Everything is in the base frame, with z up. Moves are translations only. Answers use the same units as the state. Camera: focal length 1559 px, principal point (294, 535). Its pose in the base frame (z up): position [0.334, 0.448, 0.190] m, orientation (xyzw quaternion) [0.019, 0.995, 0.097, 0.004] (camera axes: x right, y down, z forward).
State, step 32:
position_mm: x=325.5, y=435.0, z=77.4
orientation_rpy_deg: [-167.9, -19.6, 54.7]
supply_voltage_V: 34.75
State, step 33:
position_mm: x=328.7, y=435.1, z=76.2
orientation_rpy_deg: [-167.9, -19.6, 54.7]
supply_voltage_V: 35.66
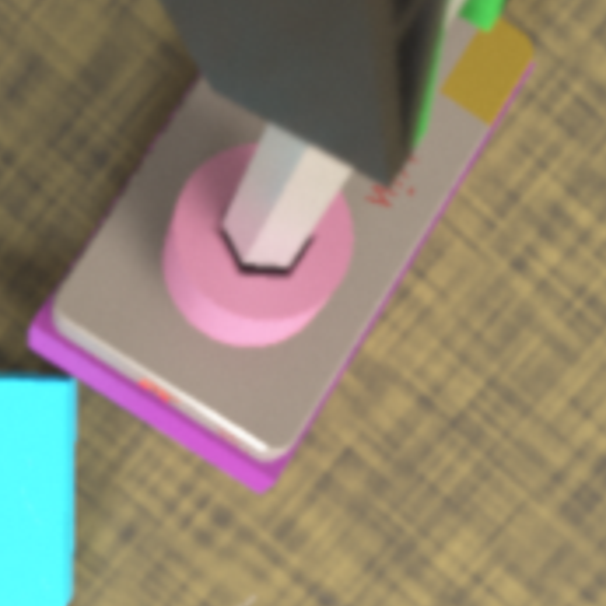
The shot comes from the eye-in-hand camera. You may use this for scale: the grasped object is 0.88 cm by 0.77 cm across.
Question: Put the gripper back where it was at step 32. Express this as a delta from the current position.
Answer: x=-3.2, y=-0.1, z=1.2
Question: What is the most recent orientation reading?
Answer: [-167.9, -19.6, 54.7]
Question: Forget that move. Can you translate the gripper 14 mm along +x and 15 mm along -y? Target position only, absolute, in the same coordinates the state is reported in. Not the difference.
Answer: x=342.7, y=420.1, z=76.2
